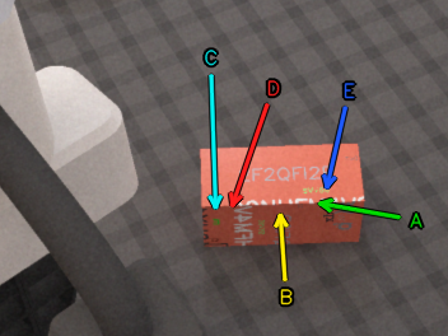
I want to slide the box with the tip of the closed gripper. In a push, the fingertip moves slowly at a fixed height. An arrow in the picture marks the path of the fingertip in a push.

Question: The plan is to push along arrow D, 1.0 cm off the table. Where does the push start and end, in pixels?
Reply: From (266, 105) to (232, 204)

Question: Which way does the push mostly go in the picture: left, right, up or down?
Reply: down

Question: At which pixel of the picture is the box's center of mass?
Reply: (280, 195)

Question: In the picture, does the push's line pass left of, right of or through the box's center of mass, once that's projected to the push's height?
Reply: Left of it

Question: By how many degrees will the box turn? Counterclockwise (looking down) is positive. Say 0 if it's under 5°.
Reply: 37
